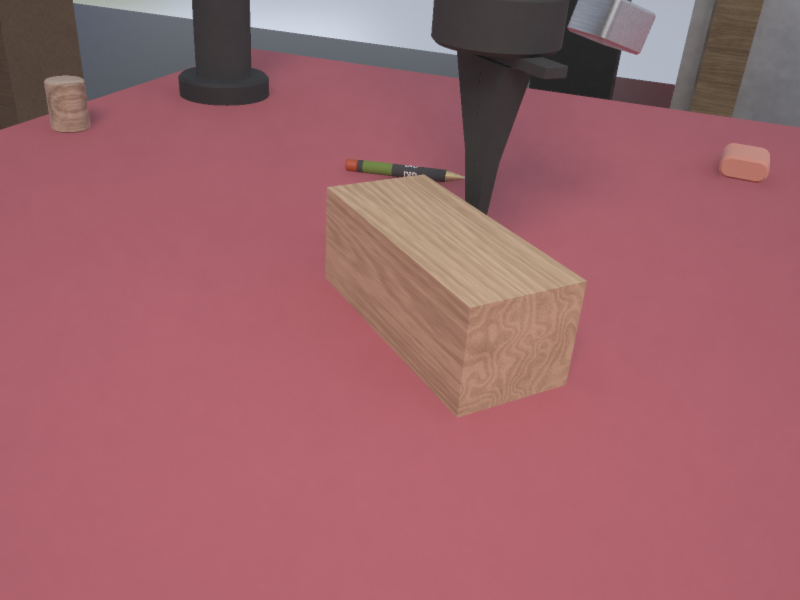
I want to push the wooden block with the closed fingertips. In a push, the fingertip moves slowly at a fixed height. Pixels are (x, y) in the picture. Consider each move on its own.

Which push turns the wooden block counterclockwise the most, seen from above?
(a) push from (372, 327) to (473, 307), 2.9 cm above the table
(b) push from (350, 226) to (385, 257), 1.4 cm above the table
(a)

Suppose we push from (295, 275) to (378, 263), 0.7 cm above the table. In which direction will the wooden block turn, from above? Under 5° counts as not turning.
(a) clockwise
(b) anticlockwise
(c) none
a

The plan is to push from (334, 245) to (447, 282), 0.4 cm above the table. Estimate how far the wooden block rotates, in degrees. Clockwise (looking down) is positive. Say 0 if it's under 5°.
20
